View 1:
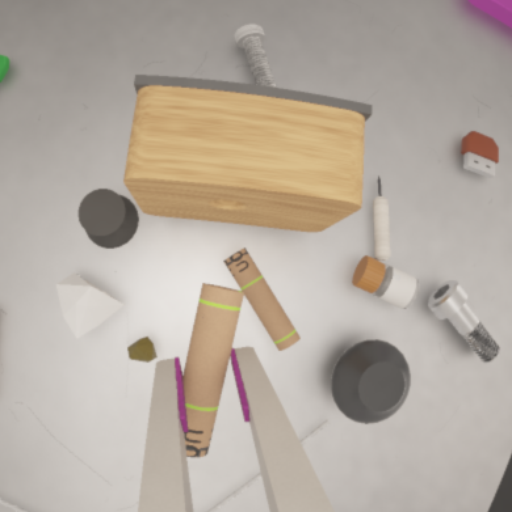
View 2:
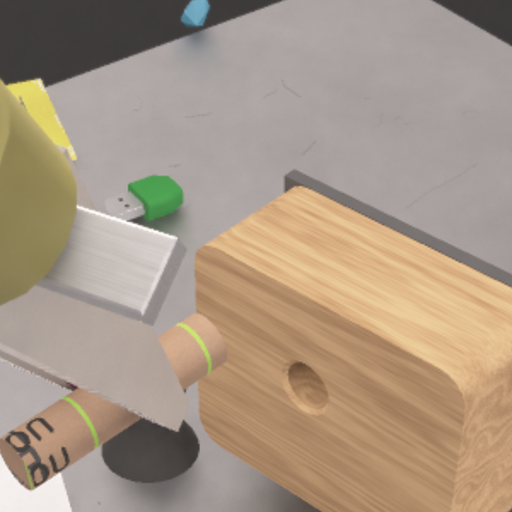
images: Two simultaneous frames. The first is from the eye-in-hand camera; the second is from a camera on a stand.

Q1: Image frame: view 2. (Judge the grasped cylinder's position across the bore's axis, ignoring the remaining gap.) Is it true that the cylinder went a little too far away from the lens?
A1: No
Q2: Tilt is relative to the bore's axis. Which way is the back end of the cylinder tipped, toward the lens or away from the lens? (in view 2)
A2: Away from the lens
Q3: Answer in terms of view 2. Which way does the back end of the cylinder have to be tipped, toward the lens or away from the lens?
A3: Toward the lens
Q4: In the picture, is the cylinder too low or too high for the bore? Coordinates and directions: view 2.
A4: It's too high in the picture.
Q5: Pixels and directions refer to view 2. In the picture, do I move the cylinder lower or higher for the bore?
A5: Move it lower in the picture.
